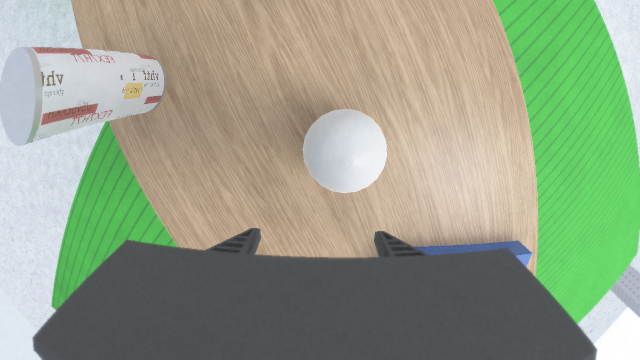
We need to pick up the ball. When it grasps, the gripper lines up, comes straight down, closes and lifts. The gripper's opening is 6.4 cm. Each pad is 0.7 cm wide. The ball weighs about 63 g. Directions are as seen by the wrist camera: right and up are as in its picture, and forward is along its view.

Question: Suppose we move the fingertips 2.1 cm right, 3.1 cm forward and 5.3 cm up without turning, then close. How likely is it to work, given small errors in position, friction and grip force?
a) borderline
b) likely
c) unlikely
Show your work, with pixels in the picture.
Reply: Open fingertips: [302, 145] and [395, 148]
Their height above the table: 3.6 cm
Way in: clear.
The fingers overlap it by 2.2 cm from their tips.
Width at the pads: 5.5 cm
Once gripped, the pads press on it about 15° from head-on.
Weight: about 63 g
Center of mass: [344, 150], 0.4 cm horizontally from the middle of where it's gripped
The pads can hold that.
Answer: b

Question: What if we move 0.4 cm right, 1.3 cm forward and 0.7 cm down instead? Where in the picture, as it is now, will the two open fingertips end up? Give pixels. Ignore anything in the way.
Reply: [271, 239] and [375, 241]

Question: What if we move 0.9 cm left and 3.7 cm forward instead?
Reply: [259, 222] and [350, 225]

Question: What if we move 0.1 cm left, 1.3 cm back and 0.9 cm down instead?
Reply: [254, 254] and [377, 257]

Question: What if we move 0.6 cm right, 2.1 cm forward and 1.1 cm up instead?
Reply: [275, 210] and [376, 212]
